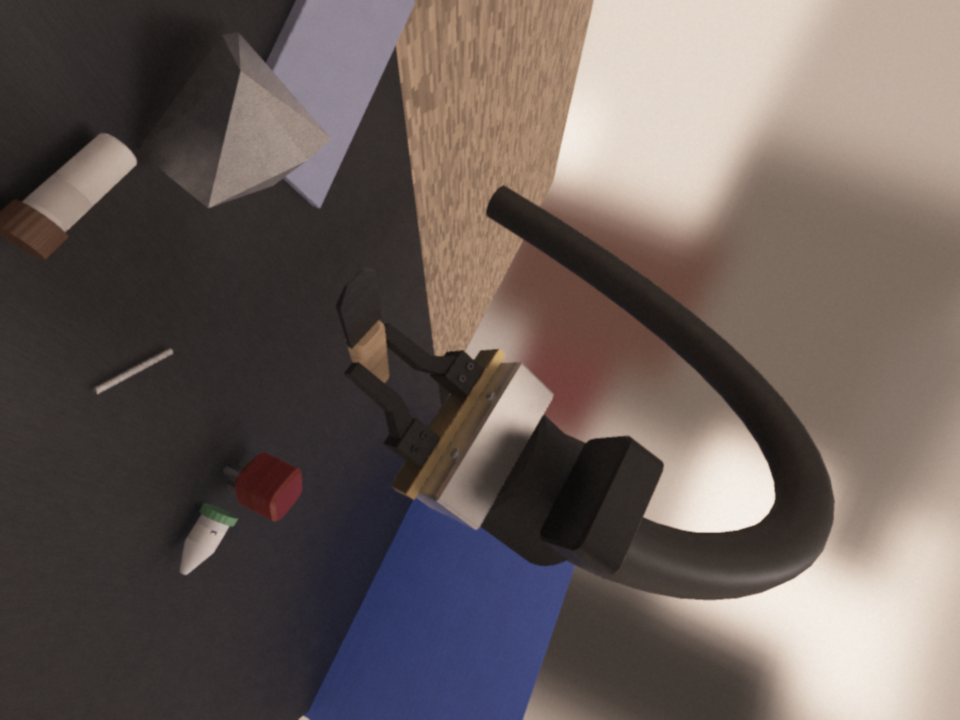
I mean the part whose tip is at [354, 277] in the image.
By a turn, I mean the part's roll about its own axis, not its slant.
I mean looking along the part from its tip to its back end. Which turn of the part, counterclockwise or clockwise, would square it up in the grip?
Counterclockwise
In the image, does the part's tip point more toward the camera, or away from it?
Toward
